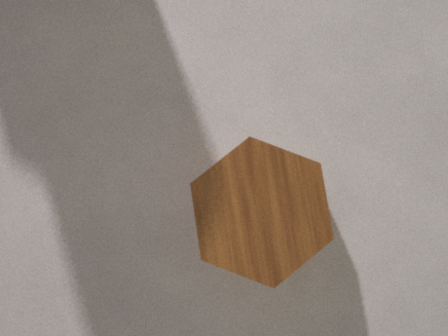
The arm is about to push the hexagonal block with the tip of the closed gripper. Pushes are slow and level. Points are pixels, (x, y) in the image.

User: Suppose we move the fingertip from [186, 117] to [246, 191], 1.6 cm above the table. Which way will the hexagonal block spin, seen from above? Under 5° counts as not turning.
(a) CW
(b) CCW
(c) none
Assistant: c
